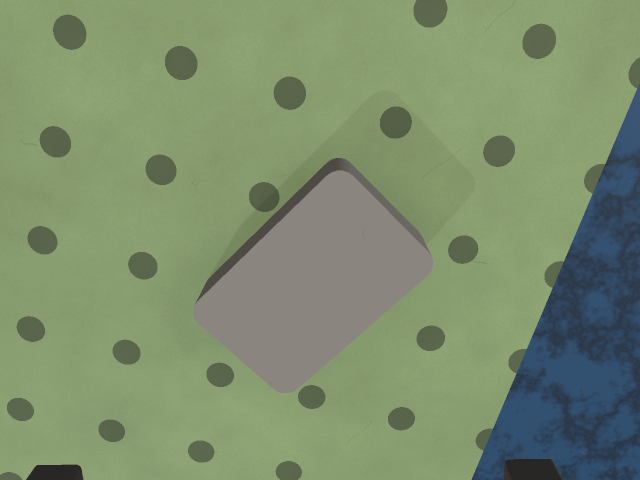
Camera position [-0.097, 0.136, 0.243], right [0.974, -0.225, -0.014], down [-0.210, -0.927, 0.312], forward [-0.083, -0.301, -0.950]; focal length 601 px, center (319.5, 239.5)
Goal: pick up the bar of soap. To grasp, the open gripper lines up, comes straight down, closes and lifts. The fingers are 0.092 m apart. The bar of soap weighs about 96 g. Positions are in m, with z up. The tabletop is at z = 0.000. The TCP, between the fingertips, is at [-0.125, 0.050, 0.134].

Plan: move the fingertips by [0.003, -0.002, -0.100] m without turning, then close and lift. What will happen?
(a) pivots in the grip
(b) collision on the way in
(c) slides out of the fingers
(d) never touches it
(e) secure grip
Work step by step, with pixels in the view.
Open fingertips: [194, 298] and [437, 293]
Their height above the table: 0.033 m
Way in: clear.
Between the pads: nothing. They close 0.008 m short of it.
Answer: d
